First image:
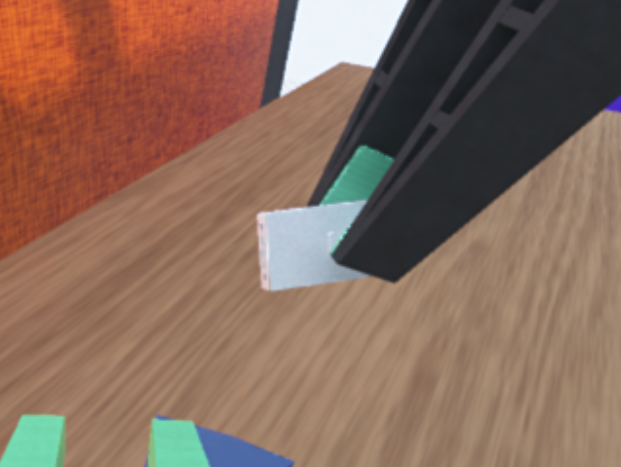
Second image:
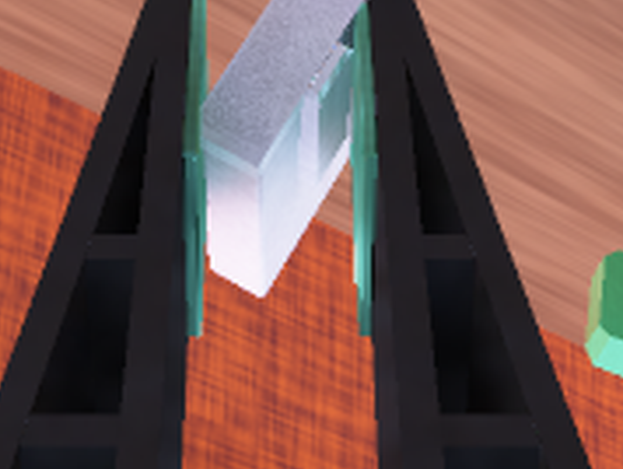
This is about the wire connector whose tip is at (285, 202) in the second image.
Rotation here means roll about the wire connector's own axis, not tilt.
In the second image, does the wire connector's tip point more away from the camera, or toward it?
Away
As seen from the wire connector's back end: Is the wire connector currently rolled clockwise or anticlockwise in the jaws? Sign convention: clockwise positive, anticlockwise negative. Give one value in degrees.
31
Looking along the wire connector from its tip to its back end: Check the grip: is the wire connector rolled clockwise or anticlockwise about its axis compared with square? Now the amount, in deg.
Anticlockwise, 31 degrees
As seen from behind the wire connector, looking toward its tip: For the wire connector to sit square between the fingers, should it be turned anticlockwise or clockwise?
Anticlockwise
